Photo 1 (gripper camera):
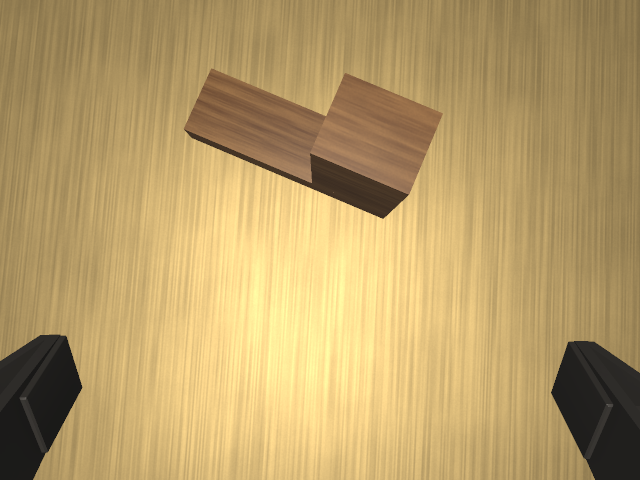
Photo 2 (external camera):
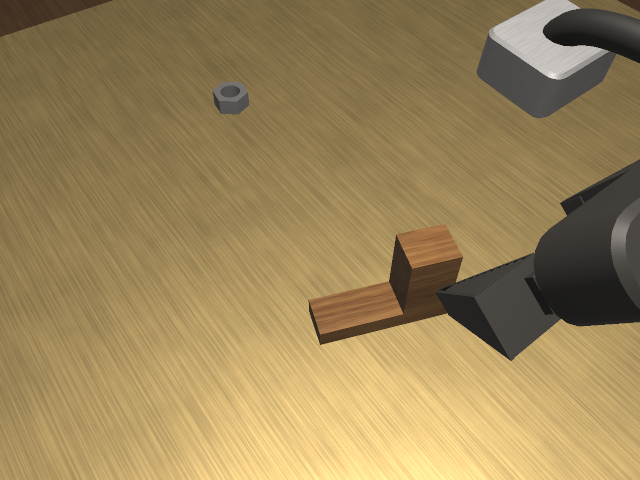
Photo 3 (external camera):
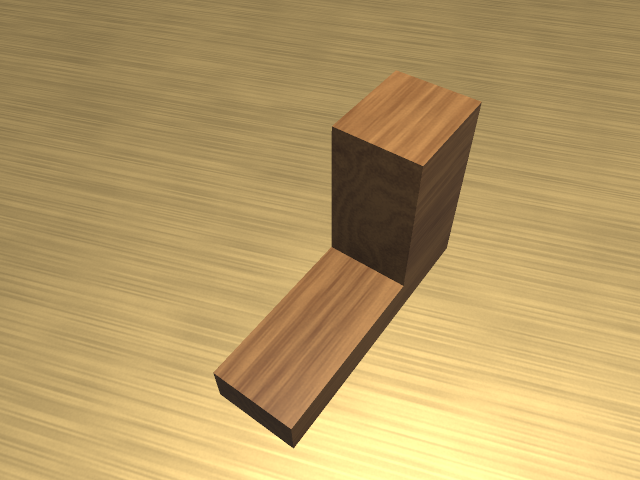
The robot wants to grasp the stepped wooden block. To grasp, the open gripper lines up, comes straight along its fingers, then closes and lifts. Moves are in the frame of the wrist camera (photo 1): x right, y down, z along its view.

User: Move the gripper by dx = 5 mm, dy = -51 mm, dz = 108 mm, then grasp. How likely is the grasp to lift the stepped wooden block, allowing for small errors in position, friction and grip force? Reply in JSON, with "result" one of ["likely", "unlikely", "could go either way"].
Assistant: {"result": "unlikely"}

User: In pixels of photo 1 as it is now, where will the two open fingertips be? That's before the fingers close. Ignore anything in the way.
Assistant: (212, 175) and (449, 178)

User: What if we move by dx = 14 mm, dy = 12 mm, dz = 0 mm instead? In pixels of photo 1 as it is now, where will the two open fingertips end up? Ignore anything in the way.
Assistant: (142, 422) and (625, 427)

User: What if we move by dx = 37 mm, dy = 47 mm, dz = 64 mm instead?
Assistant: (282, 459) and (582, 462)

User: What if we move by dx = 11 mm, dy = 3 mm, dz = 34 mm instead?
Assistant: (174, 343) and (540, 347)

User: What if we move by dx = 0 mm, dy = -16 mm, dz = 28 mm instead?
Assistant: (129, 272) and (508, 276)

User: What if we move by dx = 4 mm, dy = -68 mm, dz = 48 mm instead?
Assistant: (166, 93) and (496, 97)
